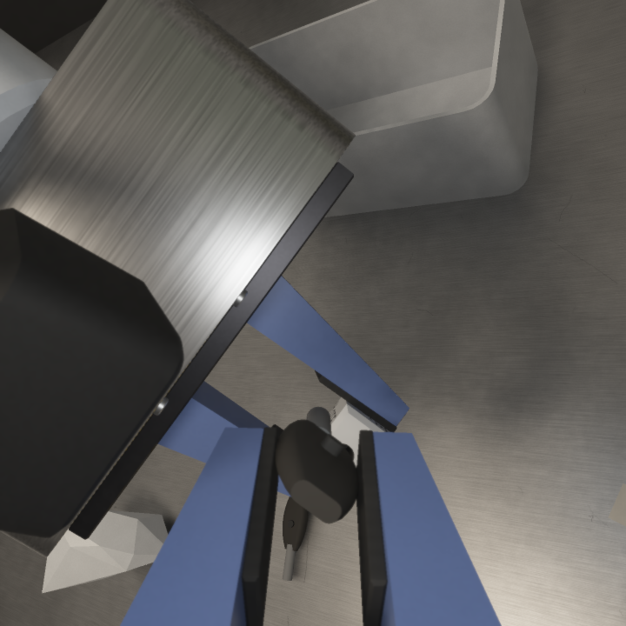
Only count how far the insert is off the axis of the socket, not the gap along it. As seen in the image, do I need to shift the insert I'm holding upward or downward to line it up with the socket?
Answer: downward

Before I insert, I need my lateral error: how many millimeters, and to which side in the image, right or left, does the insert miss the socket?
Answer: 6 mm, left

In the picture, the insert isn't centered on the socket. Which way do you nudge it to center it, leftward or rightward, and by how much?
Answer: Rightward, 6 mm
